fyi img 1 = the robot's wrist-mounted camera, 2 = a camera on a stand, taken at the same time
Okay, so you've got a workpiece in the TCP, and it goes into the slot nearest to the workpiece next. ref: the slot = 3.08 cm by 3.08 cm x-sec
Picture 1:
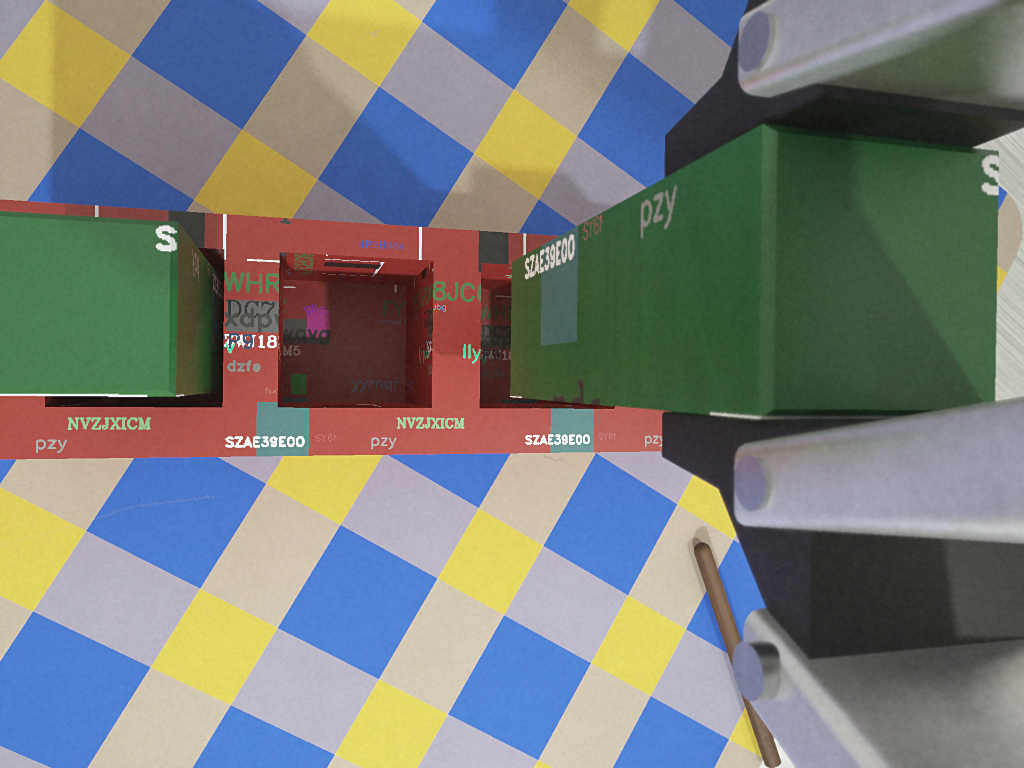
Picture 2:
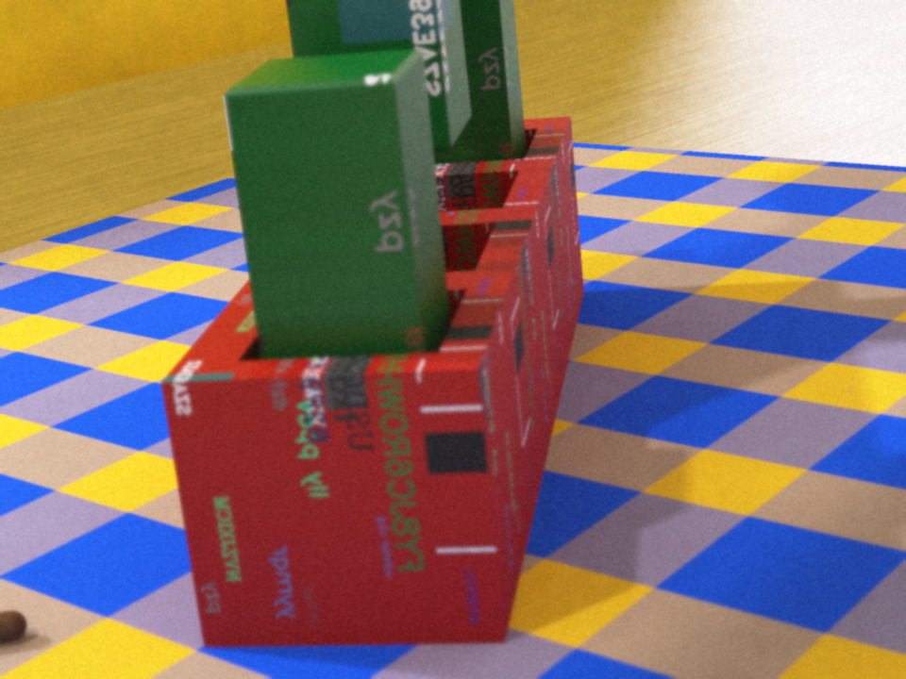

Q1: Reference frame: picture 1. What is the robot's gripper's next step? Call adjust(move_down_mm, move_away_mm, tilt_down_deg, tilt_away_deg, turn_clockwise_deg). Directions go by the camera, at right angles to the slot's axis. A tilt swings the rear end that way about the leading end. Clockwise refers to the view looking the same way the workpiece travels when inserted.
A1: adjust(0.3, 1.6, 0, 0, 0)
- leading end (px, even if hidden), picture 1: (573, 331)
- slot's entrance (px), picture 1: (549, 337)
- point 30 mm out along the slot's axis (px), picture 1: (601, 328)
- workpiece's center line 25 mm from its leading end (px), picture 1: (625, 322)
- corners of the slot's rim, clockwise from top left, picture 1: (481, 263), (616, 270), (614, 408), (479, 408)
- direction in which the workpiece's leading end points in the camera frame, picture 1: [-0.26, -0.01, 0.96]
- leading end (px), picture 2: (391, 140)
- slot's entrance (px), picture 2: (402, 249)
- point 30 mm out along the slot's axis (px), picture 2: (383, 85)
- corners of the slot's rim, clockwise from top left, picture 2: (336, 231), (496, 222), (475, 270), (299, 279)
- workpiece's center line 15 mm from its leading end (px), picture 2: (382, 56)
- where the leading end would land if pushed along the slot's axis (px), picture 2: (403, 247)
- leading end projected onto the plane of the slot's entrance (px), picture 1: (542, 337)

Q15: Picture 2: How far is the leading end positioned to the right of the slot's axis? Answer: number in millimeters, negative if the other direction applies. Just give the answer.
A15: 0.4

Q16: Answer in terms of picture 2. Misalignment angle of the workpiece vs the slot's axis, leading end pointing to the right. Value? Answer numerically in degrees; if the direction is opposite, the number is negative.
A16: 0

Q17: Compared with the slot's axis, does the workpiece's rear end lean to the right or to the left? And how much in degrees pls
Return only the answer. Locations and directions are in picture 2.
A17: 0°
